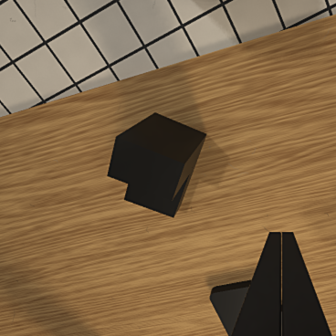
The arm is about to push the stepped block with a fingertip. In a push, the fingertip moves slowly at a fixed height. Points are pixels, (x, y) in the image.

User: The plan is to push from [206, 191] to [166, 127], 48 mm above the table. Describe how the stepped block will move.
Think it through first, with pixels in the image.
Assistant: In the image, it goes mostly up.
The center of mass is at [161, 163]. Projected to the push's height, it's at [147, 179].
The push's line passes right of the center of mass.
Pushing up, right of the center of mass, turns it counterclockwise.
Answer: It slides, and turns counterclockwise by about 25° (seen from above).
